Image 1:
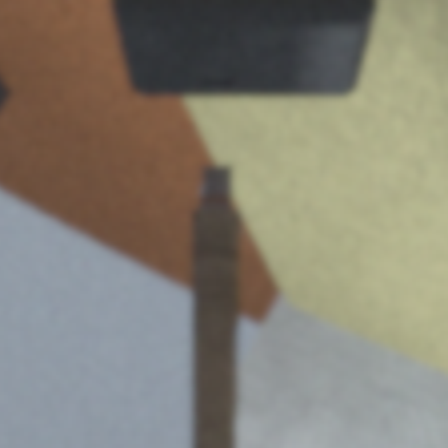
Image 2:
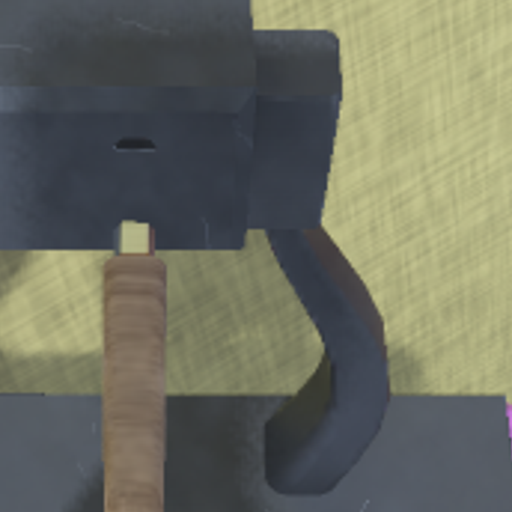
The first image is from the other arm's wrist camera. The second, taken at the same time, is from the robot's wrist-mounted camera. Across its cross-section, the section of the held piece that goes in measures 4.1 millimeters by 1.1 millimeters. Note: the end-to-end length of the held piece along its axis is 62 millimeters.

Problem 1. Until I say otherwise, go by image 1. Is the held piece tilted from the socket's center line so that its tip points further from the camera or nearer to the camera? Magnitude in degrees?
0°

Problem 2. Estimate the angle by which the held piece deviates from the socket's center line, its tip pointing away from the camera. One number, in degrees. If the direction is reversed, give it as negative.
0
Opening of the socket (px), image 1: (218, 83)
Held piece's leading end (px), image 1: (217, 166)
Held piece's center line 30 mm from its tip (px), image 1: (214, 398)
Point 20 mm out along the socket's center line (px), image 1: (216, 227)
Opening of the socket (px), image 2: (135, 144)
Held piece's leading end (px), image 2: (134, 226)
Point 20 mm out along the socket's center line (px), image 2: (134, 287)
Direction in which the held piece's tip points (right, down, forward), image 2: [0.00, -0.73, 0.69]
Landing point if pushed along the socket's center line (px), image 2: (135, 144)
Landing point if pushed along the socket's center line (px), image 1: (218, 83)
